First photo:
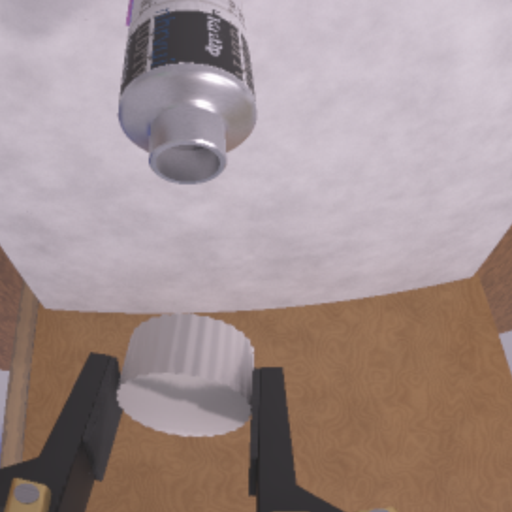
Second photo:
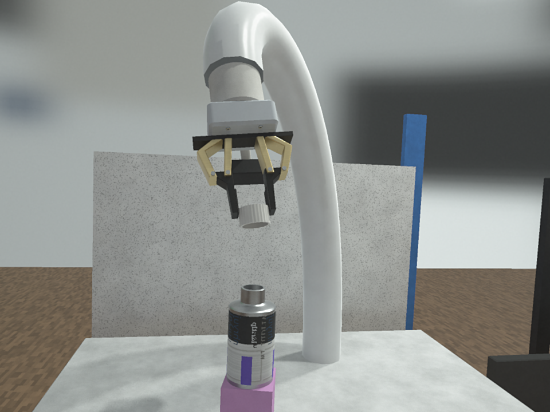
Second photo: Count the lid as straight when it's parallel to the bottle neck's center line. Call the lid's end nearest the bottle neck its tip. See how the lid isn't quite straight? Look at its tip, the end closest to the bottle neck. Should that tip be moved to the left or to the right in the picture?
Left
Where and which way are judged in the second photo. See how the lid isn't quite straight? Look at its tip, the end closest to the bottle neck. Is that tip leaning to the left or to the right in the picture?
Right
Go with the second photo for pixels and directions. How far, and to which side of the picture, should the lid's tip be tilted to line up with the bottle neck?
9° to the left
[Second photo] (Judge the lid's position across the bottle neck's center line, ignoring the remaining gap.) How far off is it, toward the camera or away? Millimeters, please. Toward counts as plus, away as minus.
-2 mm
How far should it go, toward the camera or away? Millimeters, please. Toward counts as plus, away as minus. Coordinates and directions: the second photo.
+2 mm
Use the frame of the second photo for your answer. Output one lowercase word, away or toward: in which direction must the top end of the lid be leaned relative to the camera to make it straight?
toward
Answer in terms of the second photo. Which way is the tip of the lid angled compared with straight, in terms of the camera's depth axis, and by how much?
Toward the camera, 19°
